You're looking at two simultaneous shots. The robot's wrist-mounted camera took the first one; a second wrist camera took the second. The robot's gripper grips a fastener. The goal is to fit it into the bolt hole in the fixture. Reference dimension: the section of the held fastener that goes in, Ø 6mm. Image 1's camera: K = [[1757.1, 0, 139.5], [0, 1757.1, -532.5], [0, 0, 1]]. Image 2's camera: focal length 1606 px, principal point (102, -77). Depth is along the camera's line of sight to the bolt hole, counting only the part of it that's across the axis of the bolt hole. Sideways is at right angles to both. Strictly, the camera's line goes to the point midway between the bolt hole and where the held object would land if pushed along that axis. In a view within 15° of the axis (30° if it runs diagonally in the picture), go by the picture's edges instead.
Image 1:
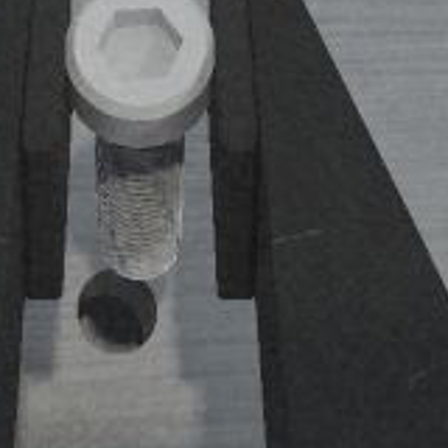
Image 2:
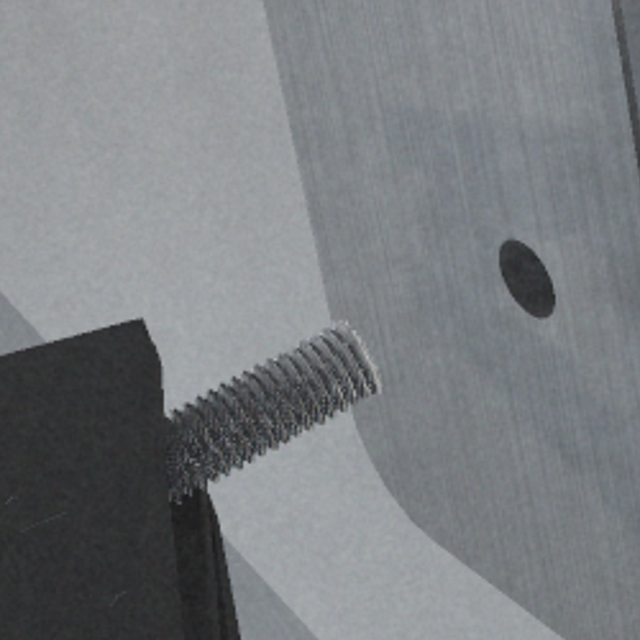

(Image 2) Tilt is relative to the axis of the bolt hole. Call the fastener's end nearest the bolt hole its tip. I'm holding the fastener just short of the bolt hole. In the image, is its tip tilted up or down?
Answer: Up

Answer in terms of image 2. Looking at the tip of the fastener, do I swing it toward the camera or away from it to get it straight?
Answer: Away

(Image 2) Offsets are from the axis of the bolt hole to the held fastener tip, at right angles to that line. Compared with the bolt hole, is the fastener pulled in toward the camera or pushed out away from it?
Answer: Pushed out

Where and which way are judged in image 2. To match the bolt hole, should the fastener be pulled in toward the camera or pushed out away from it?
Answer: Pulled in

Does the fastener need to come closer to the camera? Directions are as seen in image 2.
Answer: Yes.
